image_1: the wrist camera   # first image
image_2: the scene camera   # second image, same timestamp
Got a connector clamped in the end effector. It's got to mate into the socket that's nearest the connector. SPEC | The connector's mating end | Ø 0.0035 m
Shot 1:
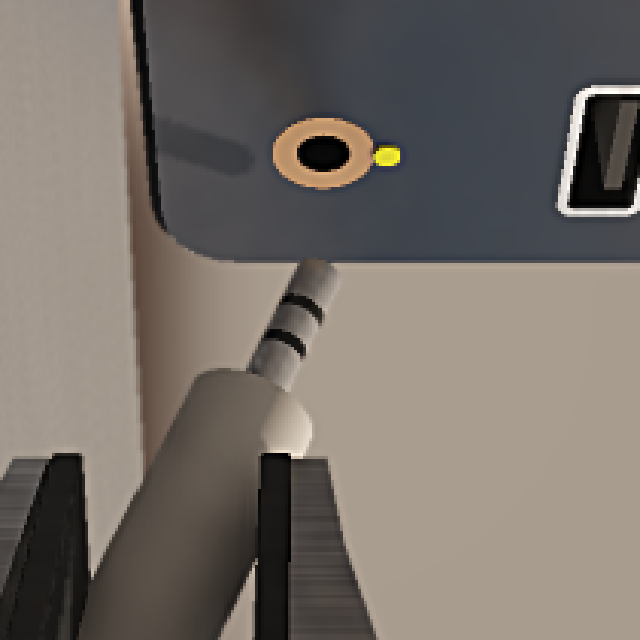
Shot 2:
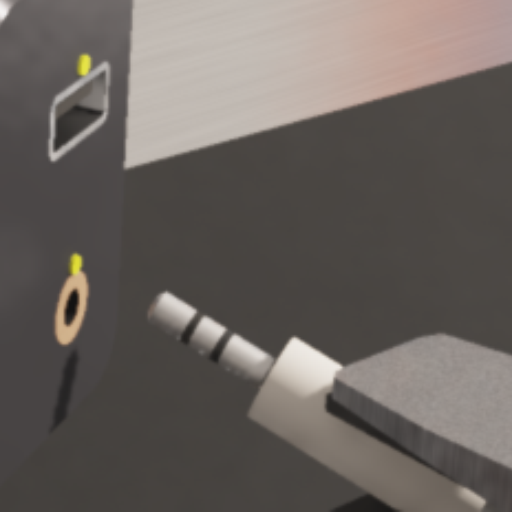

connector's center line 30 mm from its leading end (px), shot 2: (410, 463)

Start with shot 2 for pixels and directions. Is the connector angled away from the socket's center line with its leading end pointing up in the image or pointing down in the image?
up

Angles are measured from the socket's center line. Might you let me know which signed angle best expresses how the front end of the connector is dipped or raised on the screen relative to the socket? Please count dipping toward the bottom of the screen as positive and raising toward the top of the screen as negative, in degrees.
-18°
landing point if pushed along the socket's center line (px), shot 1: (320, 199)
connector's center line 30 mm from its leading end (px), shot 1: (160, 598)
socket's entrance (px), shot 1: (323, 153)
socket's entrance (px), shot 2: (71, 307)
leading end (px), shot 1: (321, 268)
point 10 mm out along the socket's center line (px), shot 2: (161, 329)
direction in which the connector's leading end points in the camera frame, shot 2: [-0.83, -0.48, 0.29]
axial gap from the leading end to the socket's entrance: 7.0 mm
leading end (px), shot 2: (153, 304)

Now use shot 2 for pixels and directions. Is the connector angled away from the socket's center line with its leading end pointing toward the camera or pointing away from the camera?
toward

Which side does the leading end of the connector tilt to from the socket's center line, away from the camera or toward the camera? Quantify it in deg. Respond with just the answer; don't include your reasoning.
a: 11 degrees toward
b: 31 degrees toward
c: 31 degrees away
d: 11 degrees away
a

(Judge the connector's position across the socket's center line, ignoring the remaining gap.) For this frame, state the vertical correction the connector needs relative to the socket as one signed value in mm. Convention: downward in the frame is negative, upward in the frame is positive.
-2.3 mm

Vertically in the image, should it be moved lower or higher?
Lower

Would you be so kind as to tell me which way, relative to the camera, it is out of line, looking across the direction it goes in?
Away from the camera

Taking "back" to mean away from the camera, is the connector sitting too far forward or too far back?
too far back
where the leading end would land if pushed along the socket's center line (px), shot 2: (91, 289)

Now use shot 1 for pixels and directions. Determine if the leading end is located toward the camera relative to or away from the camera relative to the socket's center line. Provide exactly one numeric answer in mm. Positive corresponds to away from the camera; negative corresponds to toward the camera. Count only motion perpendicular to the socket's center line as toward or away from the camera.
5.3

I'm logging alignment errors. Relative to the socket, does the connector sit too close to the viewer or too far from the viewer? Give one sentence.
It sits too far from the viewer.
